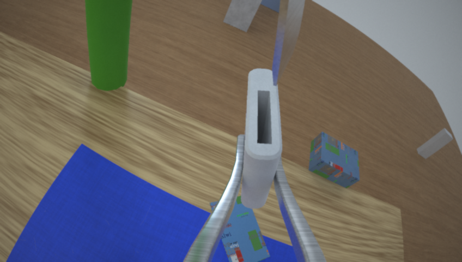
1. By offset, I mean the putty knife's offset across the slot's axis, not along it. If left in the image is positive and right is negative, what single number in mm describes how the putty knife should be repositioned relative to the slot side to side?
+4.3 mm
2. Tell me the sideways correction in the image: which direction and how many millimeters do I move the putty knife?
Left, 4.3 mm
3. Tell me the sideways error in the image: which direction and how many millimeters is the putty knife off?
Right, 4.3 mm
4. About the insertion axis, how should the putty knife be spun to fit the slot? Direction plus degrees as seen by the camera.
CCW 21°
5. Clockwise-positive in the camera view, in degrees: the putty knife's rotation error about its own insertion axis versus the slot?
21°
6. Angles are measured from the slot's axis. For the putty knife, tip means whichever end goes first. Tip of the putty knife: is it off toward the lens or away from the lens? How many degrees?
Away from the lens, 2°
